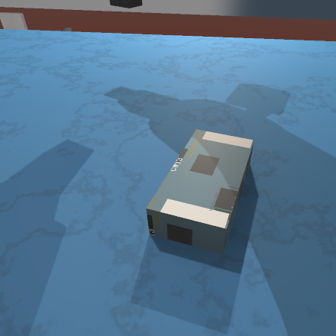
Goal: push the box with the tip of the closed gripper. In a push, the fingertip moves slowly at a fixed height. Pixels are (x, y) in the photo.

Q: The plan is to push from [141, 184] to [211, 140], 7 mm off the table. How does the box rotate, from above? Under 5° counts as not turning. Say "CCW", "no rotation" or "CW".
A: CW
